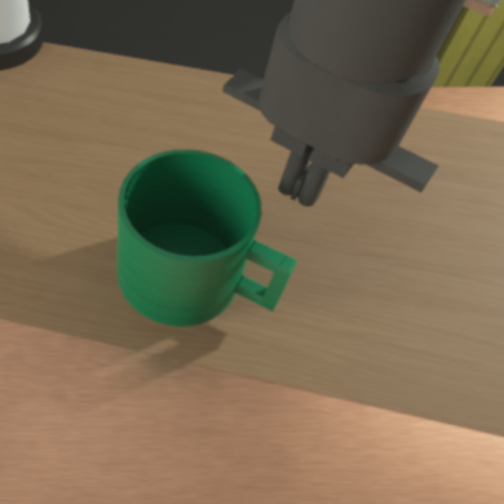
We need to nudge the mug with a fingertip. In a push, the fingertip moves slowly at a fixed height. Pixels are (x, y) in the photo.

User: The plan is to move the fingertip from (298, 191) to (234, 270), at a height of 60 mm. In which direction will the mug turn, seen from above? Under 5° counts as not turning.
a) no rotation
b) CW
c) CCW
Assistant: b

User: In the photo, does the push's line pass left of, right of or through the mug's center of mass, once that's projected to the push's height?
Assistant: Right of it

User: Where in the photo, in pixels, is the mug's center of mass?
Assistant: (189, 249)
